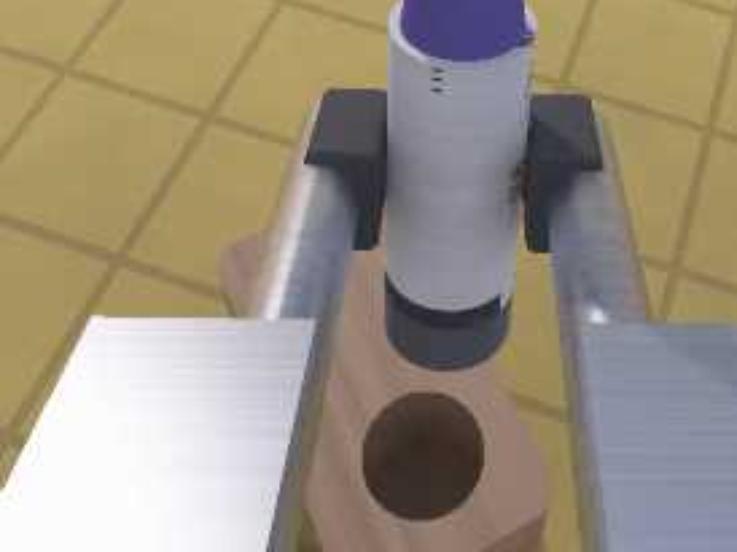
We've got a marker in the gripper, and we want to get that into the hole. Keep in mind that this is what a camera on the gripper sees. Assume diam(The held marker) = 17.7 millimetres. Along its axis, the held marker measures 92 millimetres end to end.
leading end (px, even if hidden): (447, 323)
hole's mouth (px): (423, 453)
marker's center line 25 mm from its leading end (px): (454, 191)
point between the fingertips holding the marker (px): (457, 135)
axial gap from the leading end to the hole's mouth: 34.9 mm
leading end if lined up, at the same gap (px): (423, 368)
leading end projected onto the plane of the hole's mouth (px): (444, 413)
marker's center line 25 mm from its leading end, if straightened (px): (450, 240)

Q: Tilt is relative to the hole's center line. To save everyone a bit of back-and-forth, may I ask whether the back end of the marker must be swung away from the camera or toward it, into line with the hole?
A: Toward

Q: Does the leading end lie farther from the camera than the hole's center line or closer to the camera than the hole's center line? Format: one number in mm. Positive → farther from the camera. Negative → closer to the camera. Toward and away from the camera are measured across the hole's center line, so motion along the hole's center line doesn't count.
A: +6.2
